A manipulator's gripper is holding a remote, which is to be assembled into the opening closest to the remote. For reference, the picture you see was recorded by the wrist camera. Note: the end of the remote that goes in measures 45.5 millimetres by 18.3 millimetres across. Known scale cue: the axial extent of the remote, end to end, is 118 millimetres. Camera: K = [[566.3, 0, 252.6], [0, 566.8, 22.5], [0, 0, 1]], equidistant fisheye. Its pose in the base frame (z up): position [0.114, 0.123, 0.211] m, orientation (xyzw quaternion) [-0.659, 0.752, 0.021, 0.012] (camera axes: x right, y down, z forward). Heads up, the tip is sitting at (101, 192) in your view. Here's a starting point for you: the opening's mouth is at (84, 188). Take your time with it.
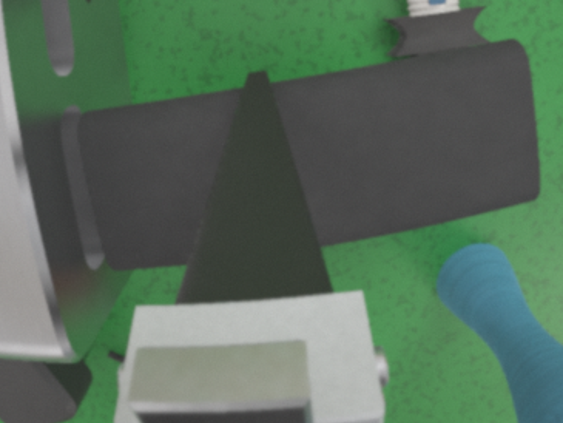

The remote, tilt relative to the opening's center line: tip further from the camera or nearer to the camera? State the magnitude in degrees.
further, 1 degree

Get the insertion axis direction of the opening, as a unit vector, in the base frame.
[0.00, 1.00, 0.00]

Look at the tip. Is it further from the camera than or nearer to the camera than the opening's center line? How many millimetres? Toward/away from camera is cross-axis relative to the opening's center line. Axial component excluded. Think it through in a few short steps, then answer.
Tip at (101, 192), opening at (84, 188)
Gap along the axis ≈ 4.4 mm
Pushed straight in, it lands at (86, 192)
Its miss has a component of 1.9 px further from the camera
Scale that way ≈ 1.3 px/mm
Offset = 1.9 / 1.3 = 1.5 mm
=> further, 1.5 mm

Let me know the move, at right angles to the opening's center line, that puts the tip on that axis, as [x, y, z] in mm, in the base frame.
[1.6, 0.0, 1.0]

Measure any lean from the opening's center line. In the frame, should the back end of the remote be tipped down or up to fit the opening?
down

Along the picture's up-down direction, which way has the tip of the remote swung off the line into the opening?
Downward

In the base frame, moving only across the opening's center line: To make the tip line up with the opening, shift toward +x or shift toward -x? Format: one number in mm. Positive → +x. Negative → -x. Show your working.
Move toward the bottom of the picture ≈ -1.3 mm, along [-0.96, 0.00, 0.28]
Move further from the camera ≈ -1.4 mm, along [-0.28, 0.00, -0.96]
x: -1.3 × -0.96 + -1.4 × -0.28 = 1.6 mm
=> 1.6

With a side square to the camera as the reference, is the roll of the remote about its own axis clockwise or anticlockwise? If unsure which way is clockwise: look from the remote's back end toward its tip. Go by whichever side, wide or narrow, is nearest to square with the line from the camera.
anticlockwise

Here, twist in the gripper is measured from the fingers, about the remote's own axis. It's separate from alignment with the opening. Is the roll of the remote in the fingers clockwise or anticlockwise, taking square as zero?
clockwise

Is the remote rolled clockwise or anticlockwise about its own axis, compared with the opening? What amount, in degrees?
clockwise, 1 degree
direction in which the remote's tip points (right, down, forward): [-0.98, 0.17, 0.05]
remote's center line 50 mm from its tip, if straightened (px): (282, 175)
